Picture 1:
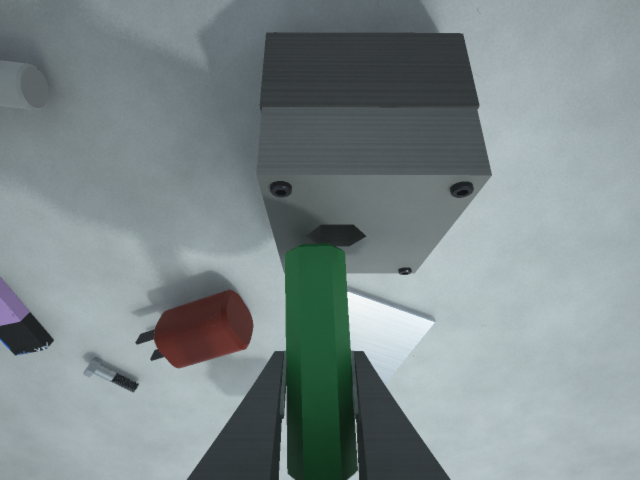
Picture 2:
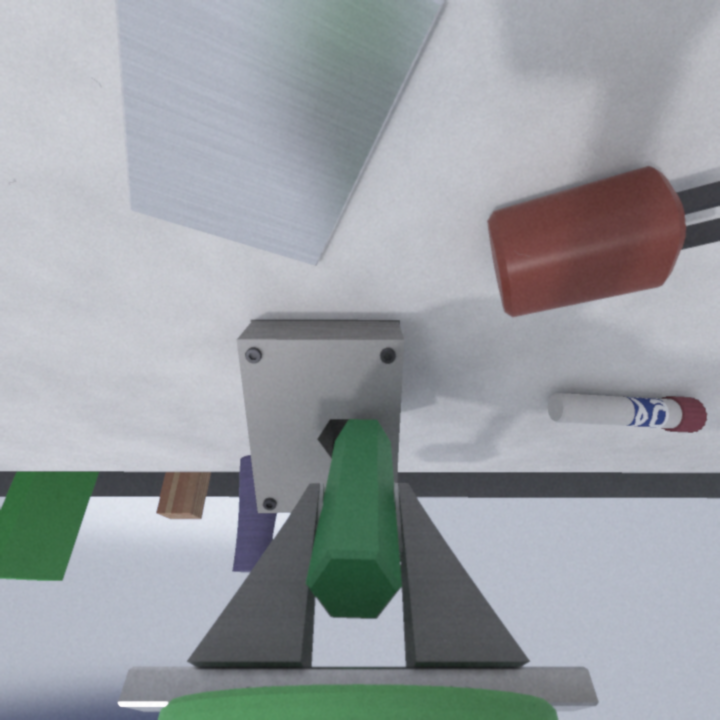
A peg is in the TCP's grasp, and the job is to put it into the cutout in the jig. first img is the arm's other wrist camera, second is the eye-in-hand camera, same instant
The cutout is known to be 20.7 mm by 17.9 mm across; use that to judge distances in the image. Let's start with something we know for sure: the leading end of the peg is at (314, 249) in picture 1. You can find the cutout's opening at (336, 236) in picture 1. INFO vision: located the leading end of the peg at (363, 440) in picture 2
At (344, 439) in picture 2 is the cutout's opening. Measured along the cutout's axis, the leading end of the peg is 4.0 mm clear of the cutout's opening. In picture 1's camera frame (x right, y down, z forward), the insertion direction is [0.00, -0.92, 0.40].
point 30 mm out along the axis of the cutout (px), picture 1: (337, 326)
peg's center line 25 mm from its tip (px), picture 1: (317, 325)
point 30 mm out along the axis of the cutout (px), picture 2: (340, 494)
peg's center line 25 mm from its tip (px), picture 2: (360, 477)
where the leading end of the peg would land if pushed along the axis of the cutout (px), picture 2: (363, 433)
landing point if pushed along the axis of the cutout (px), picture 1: (314, 239)

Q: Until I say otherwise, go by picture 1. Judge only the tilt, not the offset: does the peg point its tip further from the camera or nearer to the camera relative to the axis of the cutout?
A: nearer

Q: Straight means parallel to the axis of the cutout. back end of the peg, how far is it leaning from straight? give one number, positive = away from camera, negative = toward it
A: +7°

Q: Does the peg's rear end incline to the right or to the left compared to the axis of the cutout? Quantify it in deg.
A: 2 degrees right

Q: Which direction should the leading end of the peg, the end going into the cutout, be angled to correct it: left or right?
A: right

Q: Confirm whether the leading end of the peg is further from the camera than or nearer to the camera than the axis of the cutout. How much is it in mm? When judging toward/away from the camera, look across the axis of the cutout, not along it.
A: 2 mm further
